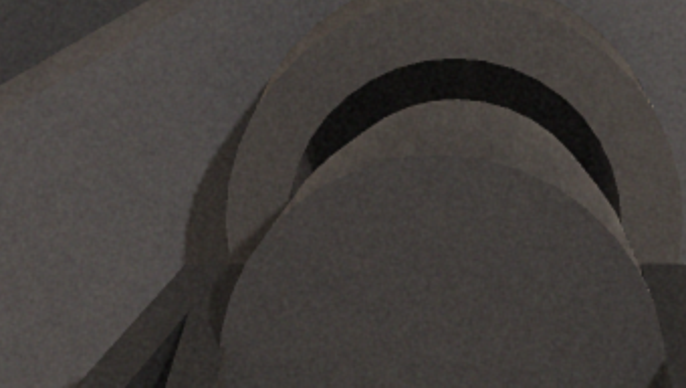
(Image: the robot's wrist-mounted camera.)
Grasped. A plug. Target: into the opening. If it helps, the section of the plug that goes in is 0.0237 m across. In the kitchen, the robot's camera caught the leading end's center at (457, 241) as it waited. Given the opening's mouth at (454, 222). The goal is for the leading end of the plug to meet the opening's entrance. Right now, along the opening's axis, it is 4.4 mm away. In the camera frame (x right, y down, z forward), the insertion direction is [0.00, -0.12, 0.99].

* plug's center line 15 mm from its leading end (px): (447, 321)
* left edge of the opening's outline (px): (288, 225)
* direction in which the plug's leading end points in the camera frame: [0.05, -0.12, 0.99]
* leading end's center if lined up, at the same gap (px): (454, 241)
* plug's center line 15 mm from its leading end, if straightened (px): (459, 321)
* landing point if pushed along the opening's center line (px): (457, 222)
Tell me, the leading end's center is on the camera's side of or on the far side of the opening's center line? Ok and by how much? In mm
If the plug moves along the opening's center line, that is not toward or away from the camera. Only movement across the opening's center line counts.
0.0 mm
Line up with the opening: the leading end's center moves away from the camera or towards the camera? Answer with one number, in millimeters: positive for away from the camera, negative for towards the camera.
0.0
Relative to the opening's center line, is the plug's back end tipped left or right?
left
